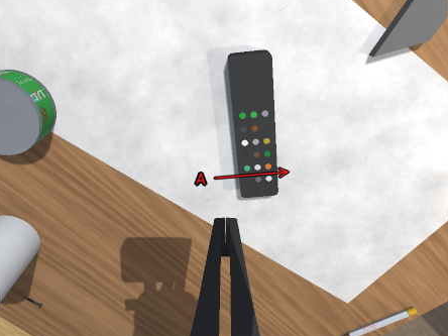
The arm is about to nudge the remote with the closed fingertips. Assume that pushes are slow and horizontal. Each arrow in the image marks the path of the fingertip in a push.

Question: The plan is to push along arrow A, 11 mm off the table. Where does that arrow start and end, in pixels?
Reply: From (215, 178) to (287, 172)

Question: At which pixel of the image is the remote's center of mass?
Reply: (254, 128)

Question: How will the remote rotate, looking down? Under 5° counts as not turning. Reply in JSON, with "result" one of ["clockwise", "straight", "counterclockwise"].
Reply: {"result": "counterclockwise"}
